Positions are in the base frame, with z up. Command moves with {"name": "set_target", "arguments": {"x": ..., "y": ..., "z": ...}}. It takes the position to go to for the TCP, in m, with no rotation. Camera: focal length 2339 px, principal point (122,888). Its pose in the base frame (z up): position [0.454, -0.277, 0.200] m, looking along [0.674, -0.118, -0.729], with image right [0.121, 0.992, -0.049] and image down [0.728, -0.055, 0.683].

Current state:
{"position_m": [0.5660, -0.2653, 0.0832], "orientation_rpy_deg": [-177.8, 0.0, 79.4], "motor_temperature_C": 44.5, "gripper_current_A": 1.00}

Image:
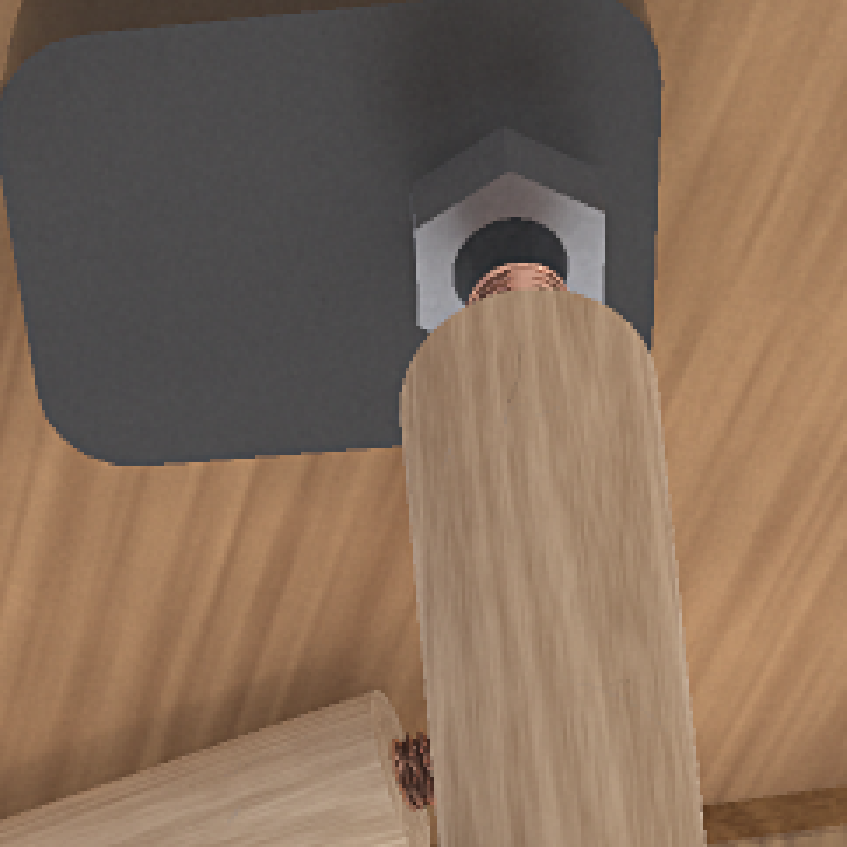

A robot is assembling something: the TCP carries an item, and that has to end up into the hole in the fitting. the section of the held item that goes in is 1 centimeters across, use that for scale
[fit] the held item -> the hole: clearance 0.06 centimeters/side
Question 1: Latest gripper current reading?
1.00 A
